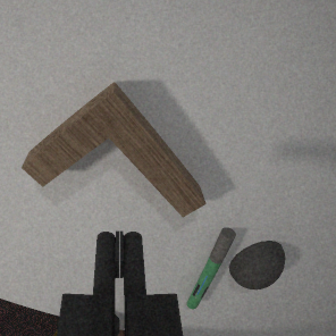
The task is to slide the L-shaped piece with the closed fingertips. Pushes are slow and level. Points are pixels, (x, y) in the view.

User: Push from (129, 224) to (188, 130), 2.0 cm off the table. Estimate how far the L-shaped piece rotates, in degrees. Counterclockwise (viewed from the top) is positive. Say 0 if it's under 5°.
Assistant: 45
